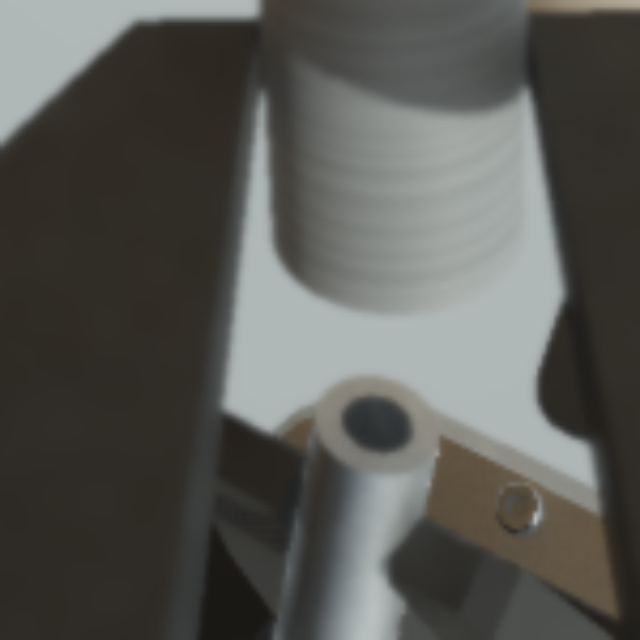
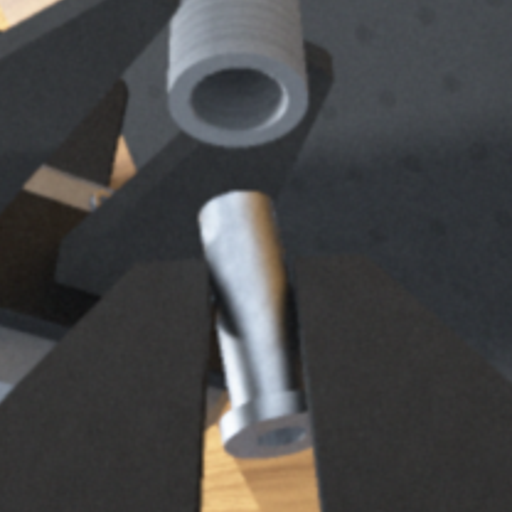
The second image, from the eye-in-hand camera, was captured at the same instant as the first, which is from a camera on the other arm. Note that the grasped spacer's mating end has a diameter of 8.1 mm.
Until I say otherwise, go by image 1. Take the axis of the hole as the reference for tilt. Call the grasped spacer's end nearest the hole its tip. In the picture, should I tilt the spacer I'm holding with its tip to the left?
Yes
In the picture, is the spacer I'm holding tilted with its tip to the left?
No
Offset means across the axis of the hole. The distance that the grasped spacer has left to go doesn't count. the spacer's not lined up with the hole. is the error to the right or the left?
to the left
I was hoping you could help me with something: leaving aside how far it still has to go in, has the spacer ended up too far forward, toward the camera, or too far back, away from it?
forward
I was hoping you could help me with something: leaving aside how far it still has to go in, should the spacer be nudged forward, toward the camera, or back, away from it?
back
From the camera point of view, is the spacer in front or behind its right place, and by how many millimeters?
In front, 3 mm
